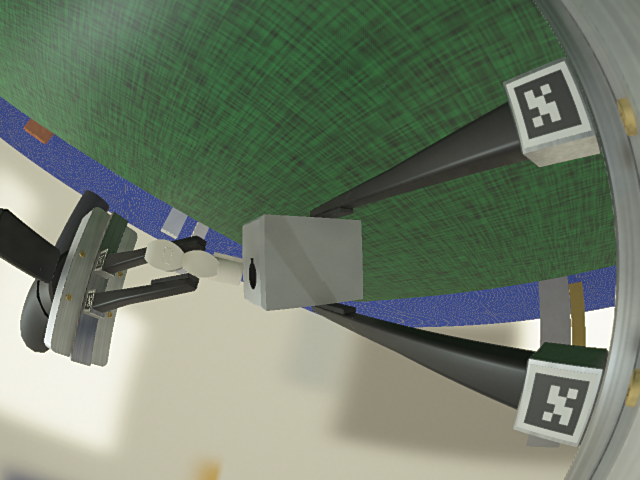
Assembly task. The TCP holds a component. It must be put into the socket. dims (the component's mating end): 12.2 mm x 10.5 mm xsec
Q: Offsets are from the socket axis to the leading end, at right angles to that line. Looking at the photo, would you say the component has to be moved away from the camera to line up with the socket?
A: No

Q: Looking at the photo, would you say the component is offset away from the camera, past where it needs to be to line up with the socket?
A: Yes

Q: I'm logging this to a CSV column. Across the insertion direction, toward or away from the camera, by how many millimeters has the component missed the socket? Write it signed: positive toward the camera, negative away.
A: -5.0

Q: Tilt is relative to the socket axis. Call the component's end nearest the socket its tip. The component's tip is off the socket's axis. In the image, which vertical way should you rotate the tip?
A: Up

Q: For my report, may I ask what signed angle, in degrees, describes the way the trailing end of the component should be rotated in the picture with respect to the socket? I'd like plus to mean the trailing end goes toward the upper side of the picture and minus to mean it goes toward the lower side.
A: -13.8°

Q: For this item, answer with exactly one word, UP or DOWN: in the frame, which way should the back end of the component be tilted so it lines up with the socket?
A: DOWN

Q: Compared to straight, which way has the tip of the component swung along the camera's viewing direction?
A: Toward the camera

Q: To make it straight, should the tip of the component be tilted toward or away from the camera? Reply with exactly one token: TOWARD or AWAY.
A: AWAY

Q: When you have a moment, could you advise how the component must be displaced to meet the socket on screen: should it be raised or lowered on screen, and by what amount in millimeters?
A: Lowered, 0.8 mm
